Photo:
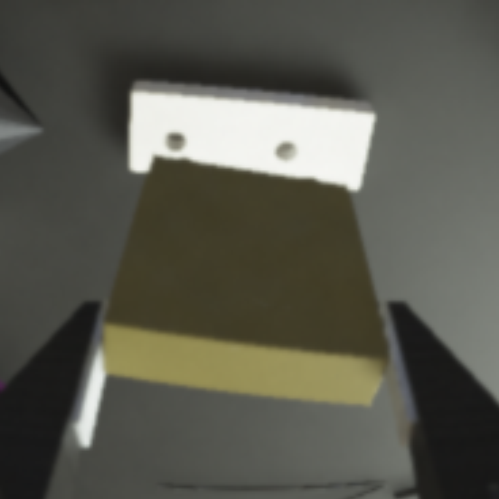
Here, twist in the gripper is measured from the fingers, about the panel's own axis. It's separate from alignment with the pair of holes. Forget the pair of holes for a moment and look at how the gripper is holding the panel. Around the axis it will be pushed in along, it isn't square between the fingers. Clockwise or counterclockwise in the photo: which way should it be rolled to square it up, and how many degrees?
counterclockwise, 10 degrees
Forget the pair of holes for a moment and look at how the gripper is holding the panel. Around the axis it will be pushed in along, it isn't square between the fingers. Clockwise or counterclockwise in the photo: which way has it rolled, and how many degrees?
clockwise, 10 degrees
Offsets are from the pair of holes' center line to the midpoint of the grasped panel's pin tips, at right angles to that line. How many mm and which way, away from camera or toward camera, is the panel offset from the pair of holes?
3.6 mm toward the camera.
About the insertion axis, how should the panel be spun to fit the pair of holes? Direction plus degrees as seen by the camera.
CCW 4°
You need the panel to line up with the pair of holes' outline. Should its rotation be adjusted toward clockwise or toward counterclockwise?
It should be adjusted toward counterclockwise.
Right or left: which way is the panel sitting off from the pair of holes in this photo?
right
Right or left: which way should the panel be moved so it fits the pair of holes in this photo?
left
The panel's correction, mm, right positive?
-5.2 mm
